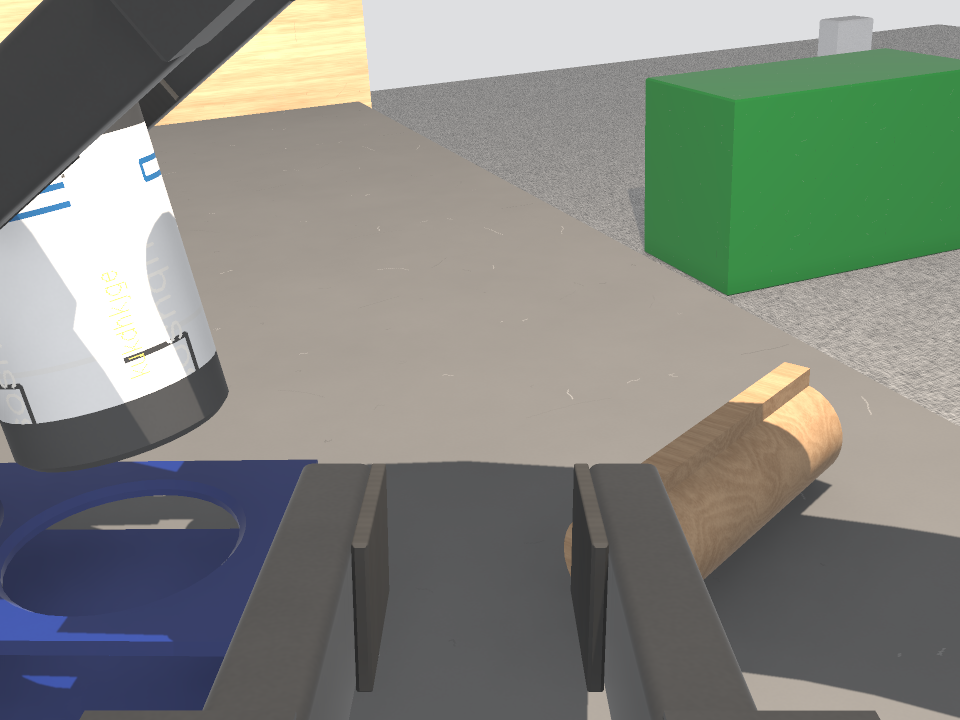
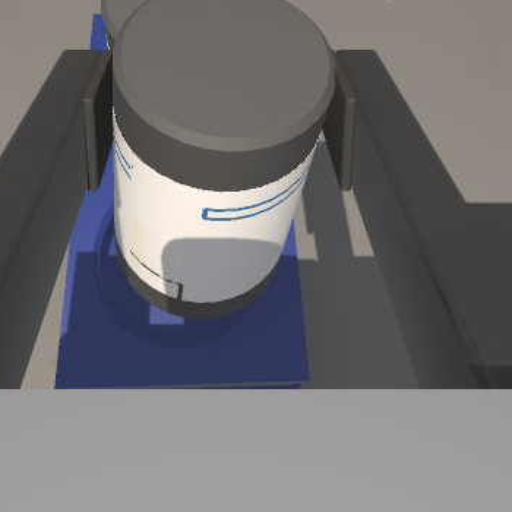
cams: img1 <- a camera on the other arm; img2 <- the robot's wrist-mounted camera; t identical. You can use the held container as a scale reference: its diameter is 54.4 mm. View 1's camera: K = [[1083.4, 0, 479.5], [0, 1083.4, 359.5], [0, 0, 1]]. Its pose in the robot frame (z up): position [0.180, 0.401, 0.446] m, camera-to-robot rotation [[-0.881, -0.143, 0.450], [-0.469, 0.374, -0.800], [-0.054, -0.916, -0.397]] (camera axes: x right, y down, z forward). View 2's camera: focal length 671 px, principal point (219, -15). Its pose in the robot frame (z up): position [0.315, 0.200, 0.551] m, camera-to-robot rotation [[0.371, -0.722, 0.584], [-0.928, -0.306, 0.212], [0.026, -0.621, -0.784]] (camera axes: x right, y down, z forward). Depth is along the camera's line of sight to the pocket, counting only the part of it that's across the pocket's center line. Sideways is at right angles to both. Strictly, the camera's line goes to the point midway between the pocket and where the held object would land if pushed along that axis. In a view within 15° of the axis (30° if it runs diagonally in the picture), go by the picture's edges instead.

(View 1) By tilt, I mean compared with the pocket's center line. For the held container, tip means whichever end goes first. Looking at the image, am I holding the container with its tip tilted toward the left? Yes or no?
No
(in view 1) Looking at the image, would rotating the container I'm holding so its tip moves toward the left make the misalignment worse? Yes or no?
No
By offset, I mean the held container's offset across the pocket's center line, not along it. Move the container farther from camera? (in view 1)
No
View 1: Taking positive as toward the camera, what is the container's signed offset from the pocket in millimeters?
-3.8 mm
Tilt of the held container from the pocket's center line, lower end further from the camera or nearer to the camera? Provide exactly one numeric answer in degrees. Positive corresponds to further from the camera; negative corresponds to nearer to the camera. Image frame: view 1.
-8
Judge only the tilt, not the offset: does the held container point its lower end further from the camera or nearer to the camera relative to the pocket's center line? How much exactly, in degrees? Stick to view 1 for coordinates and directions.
Nearer, 8 deg
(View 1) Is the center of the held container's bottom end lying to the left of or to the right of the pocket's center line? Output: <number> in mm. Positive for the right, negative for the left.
6.8
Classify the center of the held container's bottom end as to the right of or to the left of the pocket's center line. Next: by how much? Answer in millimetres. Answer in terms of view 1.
Right, 6.8 mm
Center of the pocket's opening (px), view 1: (121, 540)
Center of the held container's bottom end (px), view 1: (126, 427)
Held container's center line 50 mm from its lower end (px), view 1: (60, 239)
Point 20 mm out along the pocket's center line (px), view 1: (107, 473)
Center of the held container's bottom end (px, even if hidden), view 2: (198, 236)
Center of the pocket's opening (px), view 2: (180, 251)
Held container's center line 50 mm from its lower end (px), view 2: (211, 147)
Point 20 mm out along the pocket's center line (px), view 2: (179, 233)
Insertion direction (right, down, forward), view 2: [-0.03, 0.62, 0.78]
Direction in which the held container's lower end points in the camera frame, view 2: [-0.10, 0.74, 0.66]
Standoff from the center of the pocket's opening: 29.8 mm
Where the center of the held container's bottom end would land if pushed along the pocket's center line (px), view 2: (198, 263)
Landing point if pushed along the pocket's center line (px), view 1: (146, 527)
